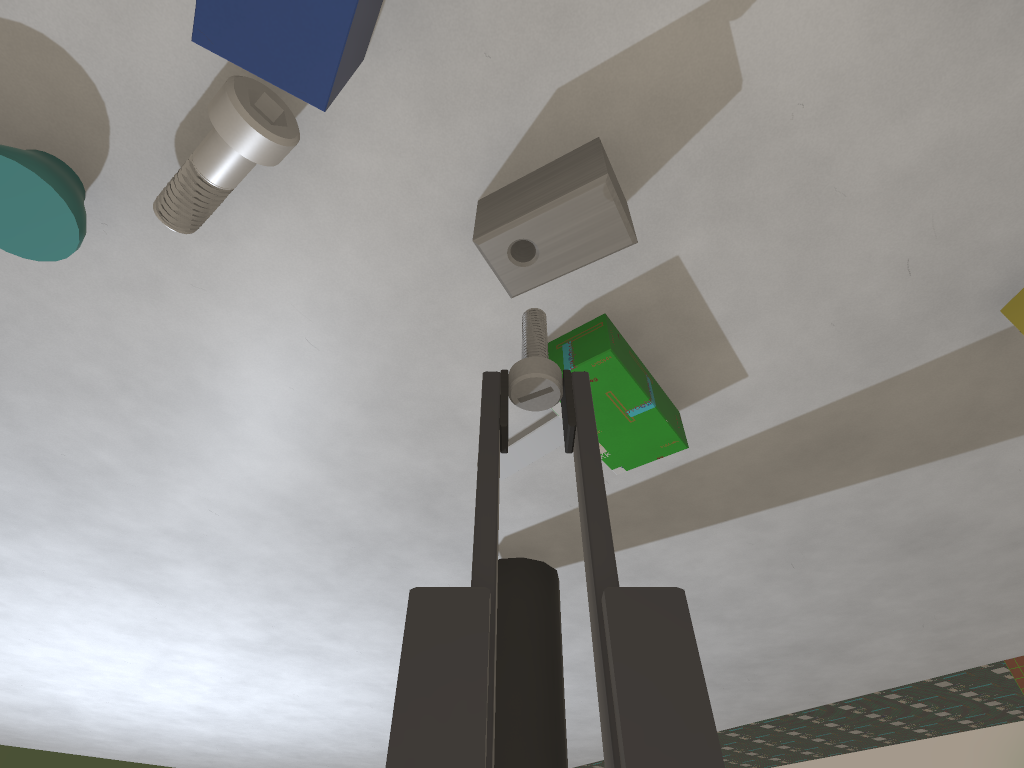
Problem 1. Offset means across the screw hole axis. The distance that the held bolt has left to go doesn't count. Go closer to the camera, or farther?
Closer.

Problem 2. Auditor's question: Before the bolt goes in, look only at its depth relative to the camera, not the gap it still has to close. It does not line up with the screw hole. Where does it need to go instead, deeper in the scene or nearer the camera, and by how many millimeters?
Nearer the camera, 9.2 mm

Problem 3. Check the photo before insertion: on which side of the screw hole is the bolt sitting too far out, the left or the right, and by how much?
The right, 3.6 mm
